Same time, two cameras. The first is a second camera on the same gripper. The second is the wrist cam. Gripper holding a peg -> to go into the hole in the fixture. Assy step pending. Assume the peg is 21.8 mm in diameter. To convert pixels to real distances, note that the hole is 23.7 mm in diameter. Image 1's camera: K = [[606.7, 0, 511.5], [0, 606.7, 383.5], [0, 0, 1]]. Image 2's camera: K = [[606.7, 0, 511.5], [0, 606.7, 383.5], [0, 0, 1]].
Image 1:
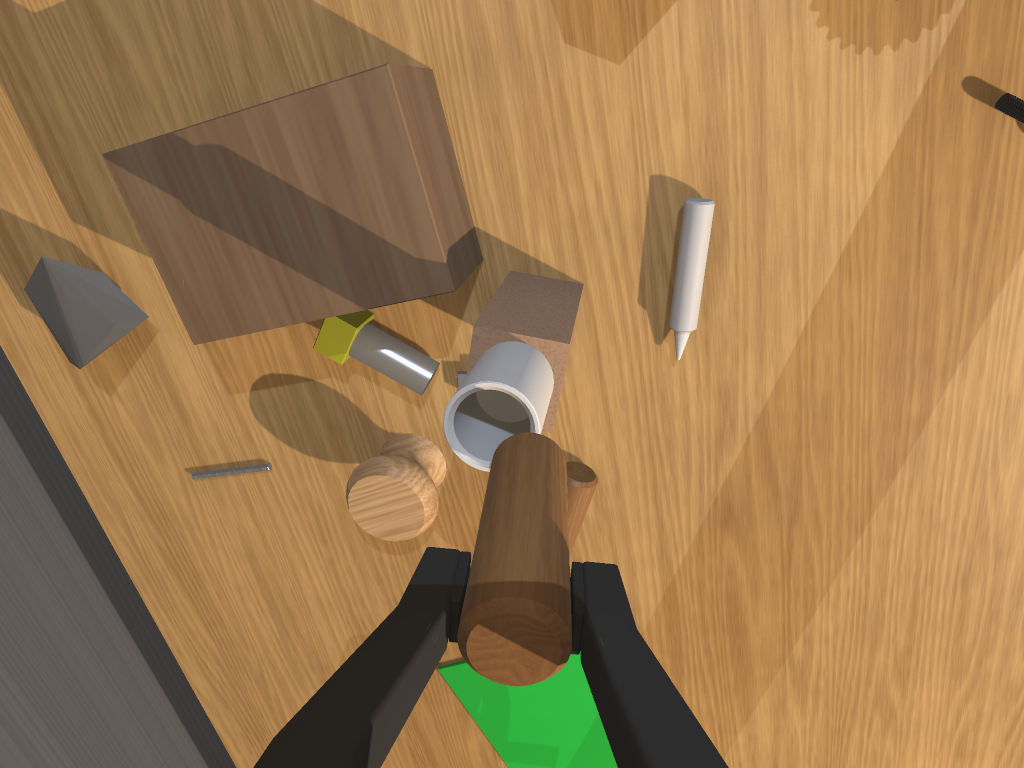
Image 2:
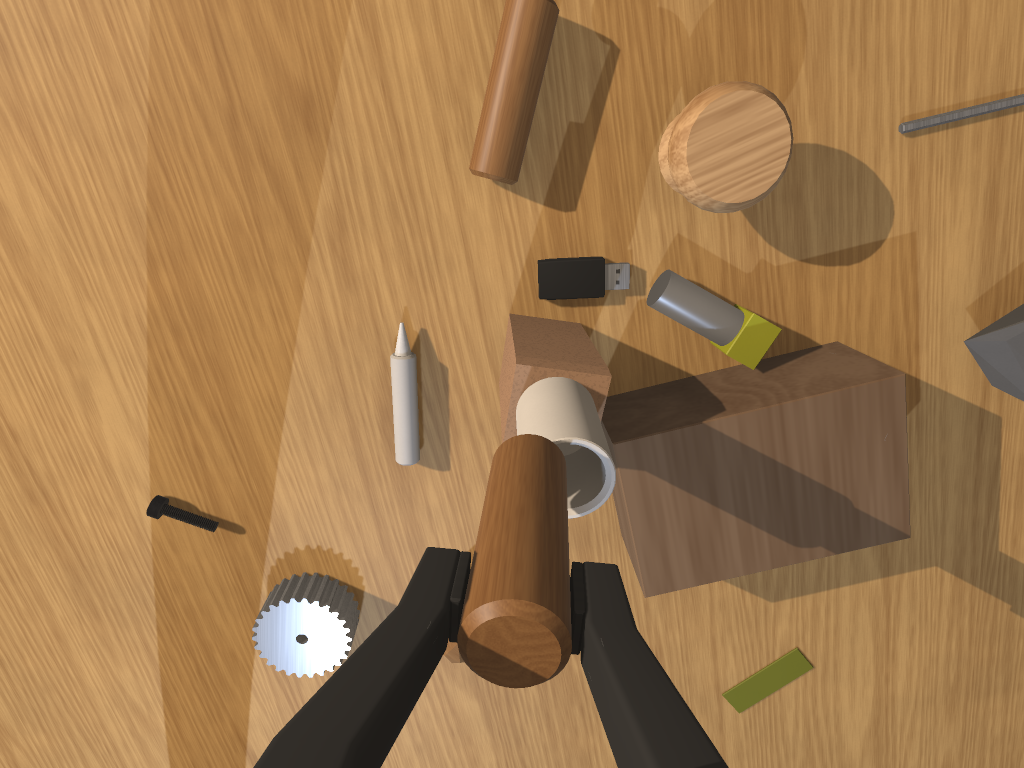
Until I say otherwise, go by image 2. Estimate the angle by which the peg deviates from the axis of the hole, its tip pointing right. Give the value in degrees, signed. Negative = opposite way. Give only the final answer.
5

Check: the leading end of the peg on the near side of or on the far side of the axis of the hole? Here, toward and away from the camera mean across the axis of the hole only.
near side

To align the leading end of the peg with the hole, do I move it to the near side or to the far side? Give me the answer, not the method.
far side

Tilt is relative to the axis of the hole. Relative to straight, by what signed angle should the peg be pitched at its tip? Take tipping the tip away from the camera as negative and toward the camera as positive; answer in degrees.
+3°

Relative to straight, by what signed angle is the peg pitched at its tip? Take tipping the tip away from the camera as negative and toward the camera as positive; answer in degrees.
-3°
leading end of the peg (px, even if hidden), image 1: (529, 462)
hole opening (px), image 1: (490, 428)
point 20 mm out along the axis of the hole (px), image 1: (476, 458)
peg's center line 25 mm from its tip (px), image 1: (525, 510)
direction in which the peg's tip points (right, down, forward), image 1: [0.07, -0.37, 0.92]
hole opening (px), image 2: (568, 480)
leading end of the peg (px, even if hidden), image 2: (529, 464)
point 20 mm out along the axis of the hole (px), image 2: (575, 520)
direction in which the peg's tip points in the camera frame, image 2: [0.07, -0.37, 0.92]
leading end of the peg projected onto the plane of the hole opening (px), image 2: (528, 457)
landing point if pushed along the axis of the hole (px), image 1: (530, 456)

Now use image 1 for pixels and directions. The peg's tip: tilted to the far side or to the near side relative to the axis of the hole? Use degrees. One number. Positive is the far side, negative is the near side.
-1

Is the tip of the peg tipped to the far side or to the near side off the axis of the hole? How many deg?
near side, 1°
